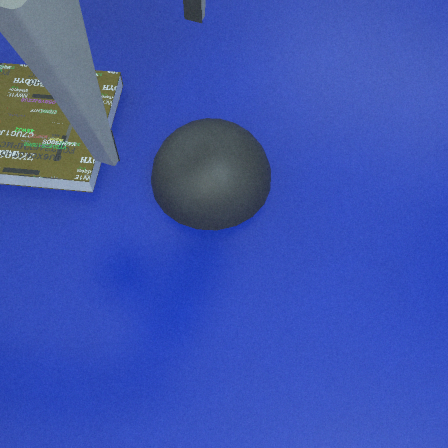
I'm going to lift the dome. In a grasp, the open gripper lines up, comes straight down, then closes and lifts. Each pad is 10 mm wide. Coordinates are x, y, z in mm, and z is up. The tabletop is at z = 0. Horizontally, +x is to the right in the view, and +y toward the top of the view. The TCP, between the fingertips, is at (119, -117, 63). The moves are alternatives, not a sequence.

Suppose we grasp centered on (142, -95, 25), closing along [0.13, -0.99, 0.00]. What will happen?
A finger hits the dome on the way in.

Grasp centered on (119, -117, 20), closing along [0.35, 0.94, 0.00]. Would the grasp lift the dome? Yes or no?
No
